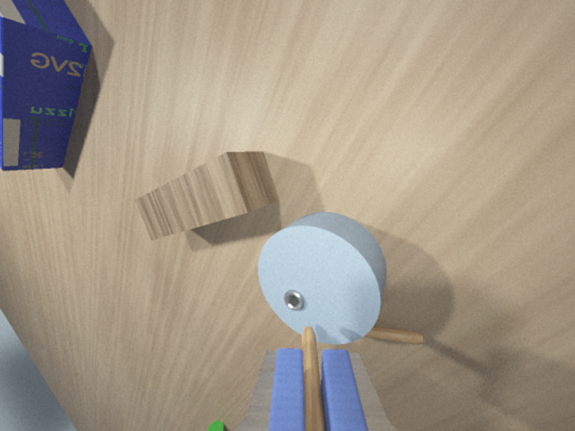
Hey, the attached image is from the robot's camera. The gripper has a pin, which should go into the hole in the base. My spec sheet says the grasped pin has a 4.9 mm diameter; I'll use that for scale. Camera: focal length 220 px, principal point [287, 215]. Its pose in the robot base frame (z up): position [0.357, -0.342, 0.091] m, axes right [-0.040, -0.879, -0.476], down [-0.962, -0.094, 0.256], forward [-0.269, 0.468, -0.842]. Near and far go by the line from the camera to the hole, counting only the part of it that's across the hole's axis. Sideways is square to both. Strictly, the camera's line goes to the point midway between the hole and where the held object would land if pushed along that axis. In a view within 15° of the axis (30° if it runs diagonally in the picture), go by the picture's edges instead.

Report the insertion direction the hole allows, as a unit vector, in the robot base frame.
[0.00, 0.00, -1.00]

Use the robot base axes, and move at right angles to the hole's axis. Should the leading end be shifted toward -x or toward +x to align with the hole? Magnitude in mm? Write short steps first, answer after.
Move to the right ≈ -10.5 mm, along [-0.47, -0.88, 0.00]
Move further from the camera ≈ 1.6 mm, along [-0.88, 0.47, 0.00]
x: -10.5 × -0.47 + 1.6 × -0.88 = 3.5 mm
Answer: +x, 3.5 mm

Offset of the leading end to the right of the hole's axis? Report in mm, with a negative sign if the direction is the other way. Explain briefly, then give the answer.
Leading end at [308, 329], hole at [292, 301]
Gap along the axis ≈ 7.4 mm
Pushed straight in, it lands at [315, 316]
Its miss has a component of 27.5 px to the right
Scale that way ≈ 2.6 px/mm
Offset = 27.5 / 2.6 = 10.6 mm
Answer: 10.6

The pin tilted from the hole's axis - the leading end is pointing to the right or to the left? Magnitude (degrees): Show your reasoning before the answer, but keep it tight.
Leading end at [308, 329]
20 mm back along its center line: [311, 385]
If it were straight, that would be at [281, 377]
The difference has a component of 30.5 px to the right
At about 3.89 px/mm, that's 30.5 / 3.89 = 7.8 mm
Its rear end leans asin(7.8 / 20) = 23° that way, so its leading end points to the left
Answer: Left, 23°

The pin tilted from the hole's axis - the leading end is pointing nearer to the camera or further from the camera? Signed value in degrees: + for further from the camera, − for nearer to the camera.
12

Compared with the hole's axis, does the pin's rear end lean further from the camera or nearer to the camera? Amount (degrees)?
Nearer, 12°

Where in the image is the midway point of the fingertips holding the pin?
[311, 380]

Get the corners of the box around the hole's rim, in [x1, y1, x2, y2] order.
[286, 295, 298, 307]

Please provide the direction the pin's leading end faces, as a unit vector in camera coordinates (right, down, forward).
[0.04, -0.29, 0.96]
